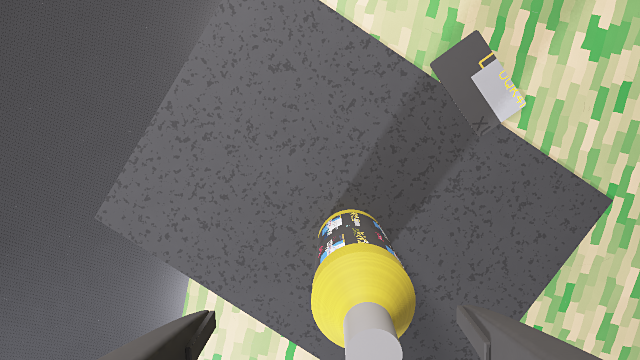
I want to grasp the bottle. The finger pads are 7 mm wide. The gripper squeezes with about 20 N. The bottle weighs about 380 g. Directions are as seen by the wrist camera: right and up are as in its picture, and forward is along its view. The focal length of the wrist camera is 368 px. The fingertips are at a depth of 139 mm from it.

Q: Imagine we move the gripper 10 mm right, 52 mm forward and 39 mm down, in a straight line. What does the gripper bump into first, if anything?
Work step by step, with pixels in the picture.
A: Path of the gripper's tip: (335, 316) to (350, 354)
Height above the table: 229 mm to 182 mm
Nothing is in the way.
Answer: Nothing
